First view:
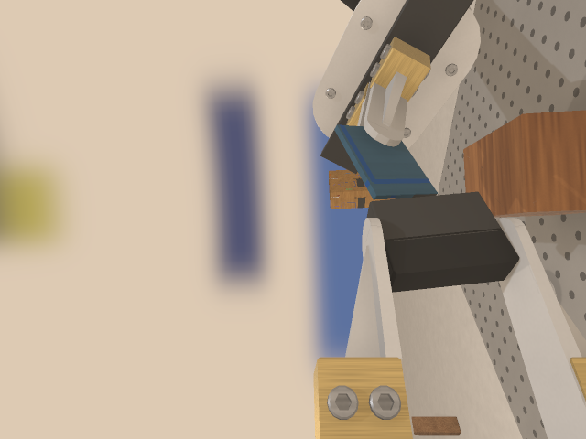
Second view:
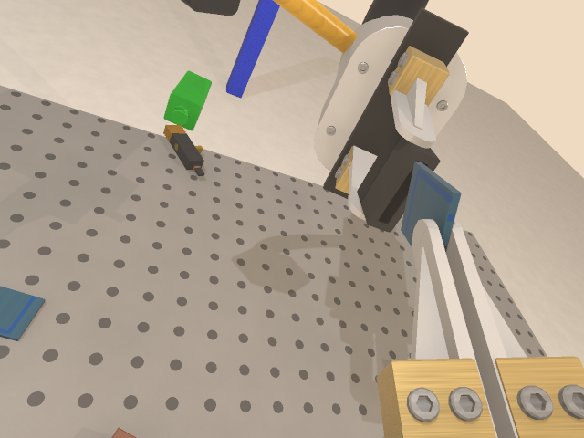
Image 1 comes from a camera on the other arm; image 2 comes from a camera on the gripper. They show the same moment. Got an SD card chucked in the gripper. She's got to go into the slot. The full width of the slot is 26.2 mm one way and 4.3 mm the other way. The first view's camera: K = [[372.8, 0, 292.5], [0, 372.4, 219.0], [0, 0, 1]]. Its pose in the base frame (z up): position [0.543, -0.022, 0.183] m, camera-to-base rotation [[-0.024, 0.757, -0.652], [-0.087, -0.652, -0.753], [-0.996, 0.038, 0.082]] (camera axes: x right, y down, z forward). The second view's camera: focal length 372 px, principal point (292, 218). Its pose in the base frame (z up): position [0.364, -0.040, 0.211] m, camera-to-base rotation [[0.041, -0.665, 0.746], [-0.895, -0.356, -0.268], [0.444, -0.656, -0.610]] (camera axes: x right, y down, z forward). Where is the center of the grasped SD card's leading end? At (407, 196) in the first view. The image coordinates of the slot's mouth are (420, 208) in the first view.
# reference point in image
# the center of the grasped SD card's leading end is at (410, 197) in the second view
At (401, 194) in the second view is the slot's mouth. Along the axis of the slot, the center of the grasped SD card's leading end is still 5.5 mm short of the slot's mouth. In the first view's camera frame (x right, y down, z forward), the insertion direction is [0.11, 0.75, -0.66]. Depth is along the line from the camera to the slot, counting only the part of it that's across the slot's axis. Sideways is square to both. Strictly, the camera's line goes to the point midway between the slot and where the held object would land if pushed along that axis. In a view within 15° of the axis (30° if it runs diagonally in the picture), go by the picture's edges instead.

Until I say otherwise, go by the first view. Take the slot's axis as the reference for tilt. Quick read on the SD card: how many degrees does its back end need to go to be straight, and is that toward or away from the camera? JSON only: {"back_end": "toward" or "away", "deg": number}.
{"back_end": "away", "deg": 11}

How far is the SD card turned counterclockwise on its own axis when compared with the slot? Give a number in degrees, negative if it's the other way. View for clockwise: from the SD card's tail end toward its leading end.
18

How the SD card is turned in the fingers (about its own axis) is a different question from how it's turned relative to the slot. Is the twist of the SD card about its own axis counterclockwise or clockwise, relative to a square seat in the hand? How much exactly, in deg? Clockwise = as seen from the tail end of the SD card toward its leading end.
clockwise, 5 degrees

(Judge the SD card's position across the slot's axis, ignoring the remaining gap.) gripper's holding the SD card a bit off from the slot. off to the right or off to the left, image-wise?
to the left

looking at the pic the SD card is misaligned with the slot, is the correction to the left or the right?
to the right
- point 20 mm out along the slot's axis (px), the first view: (400, 164)
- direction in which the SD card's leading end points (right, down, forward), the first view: [0.30, 0.78, -0.55]
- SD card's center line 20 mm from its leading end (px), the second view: (430, 219)
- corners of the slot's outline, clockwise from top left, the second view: (417, 160), (428, 164), (387, 224), (377, 221)
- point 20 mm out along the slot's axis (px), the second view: (418, 228)
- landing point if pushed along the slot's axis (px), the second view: (405, 188)
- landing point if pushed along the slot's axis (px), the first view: (412, 209)
